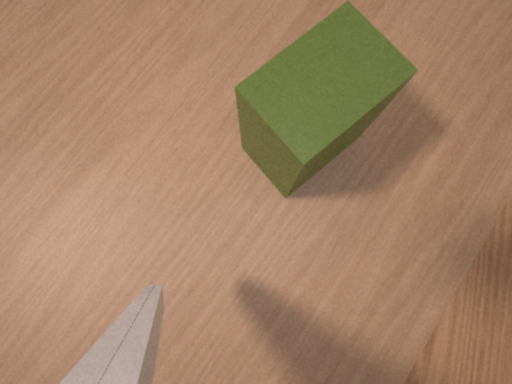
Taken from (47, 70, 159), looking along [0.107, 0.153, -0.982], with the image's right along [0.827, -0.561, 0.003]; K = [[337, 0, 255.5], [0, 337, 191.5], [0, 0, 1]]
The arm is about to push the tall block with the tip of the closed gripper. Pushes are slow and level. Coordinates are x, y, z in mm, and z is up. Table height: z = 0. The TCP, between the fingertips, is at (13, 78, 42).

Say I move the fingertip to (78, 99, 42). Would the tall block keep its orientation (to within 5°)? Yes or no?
Yes

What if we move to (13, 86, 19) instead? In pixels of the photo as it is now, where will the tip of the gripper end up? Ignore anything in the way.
(163, 270)

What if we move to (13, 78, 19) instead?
(173, 286)

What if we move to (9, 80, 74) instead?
(99, 311)

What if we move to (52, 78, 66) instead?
(252, 221)

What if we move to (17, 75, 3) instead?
(193, 285)

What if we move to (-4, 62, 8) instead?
(163, 342)
